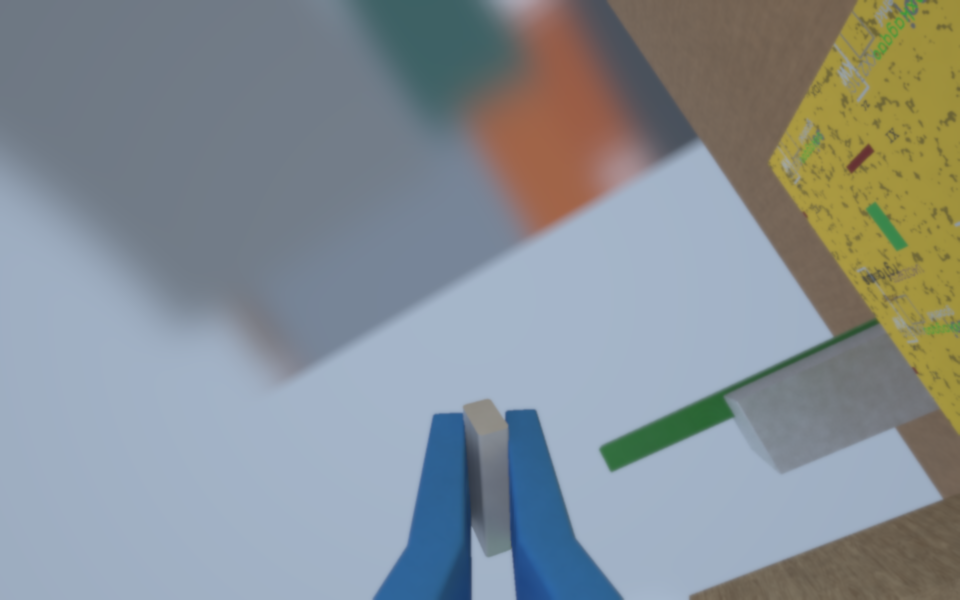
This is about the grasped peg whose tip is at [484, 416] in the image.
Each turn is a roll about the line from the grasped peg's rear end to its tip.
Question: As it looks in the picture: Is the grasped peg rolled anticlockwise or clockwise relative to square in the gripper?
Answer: Anticlockwise
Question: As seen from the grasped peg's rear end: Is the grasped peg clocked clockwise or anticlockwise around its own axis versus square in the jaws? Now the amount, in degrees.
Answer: 19° clockwise
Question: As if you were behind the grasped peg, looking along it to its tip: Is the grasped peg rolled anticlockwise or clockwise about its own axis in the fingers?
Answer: Clockwise
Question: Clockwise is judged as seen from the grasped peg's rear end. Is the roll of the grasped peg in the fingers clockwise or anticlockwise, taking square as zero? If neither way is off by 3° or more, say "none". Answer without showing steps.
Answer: Clockwise
